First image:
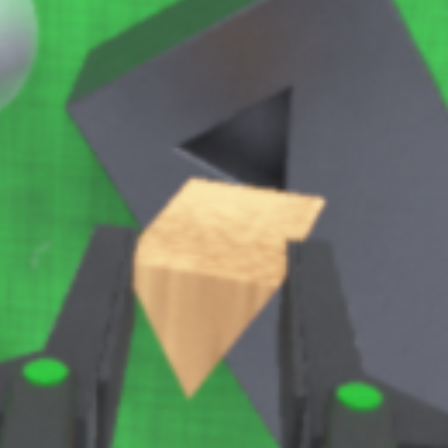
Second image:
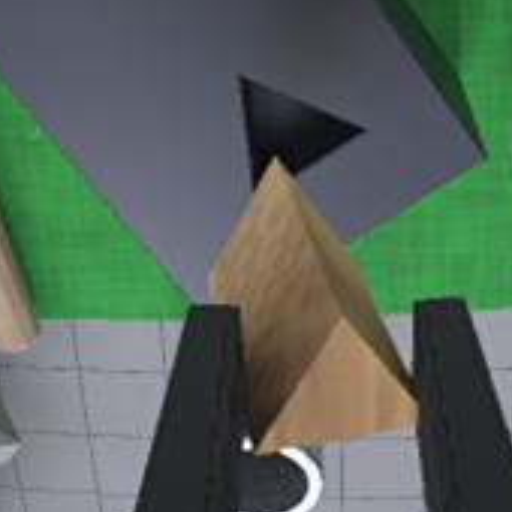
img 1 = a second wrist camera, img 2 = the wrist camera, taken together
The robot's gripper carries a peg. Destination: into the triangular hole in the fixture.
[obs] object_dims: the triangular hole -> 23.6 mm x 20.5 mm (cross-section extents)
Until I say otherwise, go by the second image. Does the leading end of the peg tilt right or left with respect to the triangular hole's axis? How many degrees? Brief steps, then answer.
Leading end at (278, 232)
30 mm back along its center line: (329, 363)
If it were straight, that would be at (272, 359)
The difference has a component of 56.7 px right
At about 8.43 px/mm, that's 56.7 / 8.43 = 6.7 mm
Its back end leans asin(6.7 / 30) = 13° that way, so its leading end points left
Answer: Left, 13°
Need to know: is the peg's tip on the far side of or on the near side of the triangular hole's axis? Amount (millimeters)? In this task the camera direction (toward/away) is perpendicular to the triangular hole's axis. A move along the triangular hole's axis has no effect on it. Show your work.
The second image: leading end at (278, 232), triangular hole at (288, 138)
The first image: leading end at (253, 226), triangular hole at (250, 149)
Let g be the gap along the axis, d the offset away from the second image's camera, and s the offset to the right in the second image
s ≈ -0.8 mm
In the second image it looks 13.7 mm out along the axis: 0.43 g + 0.9 d = 13.7
In the first image it looks 12.3 mm out along the axis: 0.34 g - 0.93 d - 0.15 s = 12.3
Solving: g = 33.6 mm, d = -0.8 mm
Answer: Near side, 0.8 mm
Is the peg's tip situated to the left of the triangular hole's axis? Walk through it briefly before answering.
Leading end at (278, 232), triangular hole at (288, 138)
Gap along the axis ≈ 33.6 mm
Pushed straight in, it lands at (283, 134)
Its miss has a component of 4.5 px left
Scale that way ≈ 5.82 px/mm
Offset = 4.5 / 5.82 = 0.8 mm
Answer: Yes
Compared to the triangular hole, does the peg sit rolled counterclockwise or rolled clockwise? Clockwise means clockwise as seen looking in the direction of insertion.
Clockwise
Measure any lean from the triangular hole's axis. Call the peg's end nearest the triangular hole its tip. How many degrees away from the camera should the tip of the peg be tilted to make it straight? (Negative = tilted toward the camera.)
2°
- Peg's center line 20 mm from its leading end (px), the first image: (224, 270)
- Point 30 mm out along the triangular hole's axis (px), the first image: (249, 212)
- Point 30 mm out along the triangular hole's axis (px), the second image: (284, 224)
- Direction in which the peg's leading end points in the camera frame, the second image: [-0.22, -0.34, 0.92]
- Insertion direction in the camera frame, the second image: [0.01, -0.30, 0.95]
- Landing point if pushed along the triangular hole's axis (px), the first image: (253, 153)
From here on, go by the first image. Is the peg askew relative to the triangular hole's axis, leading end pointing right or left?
Right
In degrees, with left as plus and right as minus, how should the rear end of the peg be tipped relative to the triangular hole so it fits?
-12°
